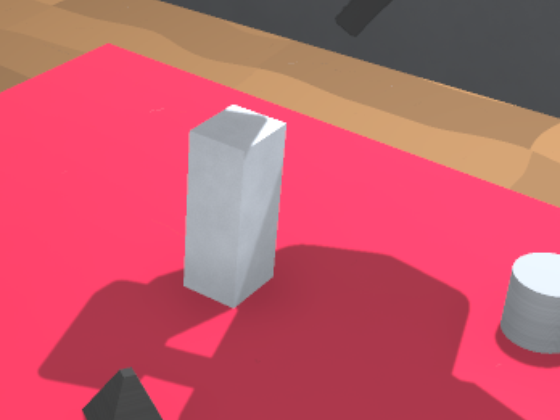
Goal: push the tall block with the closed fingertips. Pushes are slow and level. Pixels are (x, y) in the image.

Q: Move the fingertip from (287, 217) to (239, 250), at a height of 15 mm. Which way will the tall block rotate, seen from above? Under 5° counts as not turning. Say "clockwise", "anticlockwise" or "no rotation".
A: no rotation
